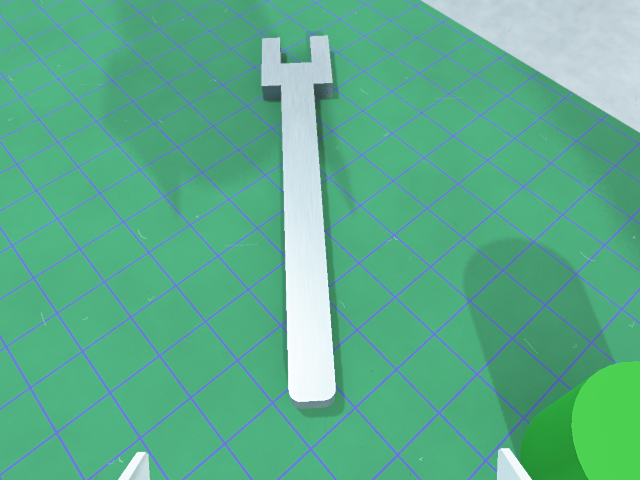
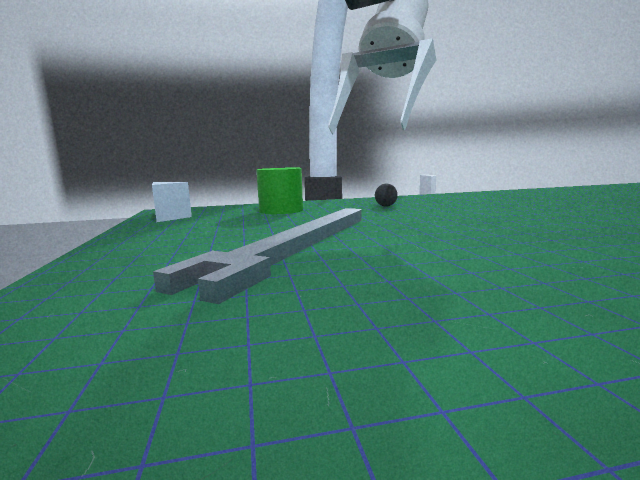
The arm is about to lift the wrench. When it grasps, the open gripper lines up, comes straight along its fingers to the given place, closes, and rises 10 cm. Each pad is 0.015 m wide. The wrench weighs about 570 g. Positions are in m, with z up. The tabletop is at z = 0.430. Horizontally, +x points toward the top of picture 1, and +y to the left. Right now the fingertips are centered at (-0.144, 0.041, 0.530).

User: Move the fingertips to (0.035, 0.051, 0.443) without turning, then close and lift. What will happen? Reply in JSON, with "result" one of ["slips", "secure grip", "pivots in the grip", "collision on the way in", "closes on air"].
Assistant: {"result": "secure grip"}
